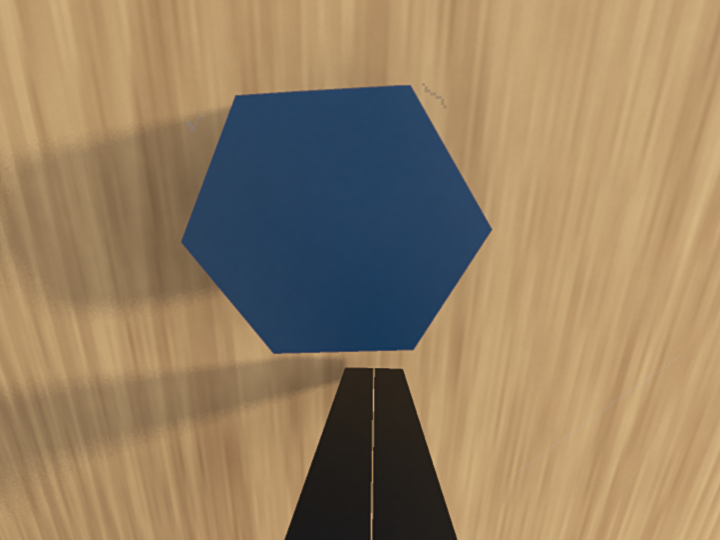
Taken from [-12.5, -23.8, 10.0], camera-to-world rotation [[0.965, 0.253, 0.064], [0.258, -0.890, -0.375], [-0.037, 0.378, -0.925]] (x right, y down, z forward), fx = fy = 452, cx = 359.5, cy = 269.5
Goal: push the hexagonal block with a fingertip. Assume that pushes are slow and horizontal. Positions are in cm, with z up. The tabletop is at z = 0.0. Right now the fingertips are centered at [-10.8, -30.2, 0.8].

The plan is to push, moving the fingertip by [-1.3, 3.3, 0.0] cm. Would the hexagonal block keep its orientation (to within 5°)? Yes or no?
Yes

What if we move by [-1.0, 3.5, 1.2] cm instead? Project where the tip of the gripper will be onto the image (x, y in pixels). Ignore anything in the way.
[372, 256]

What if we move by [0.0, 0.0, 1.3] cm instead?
[373, 413]

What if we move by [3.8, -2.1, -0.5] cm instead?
[487, 458]
